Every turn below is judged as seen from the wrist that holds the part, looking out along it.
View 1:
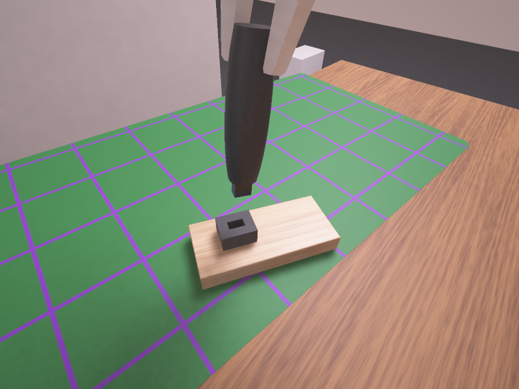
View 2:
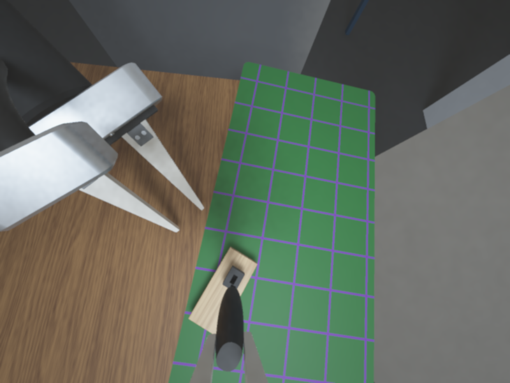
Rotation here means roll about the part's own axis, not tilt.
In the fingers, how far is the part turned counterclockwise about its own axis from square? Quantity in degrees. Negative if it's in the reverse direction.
-27.6

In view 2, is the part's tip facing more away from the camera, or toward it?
Away
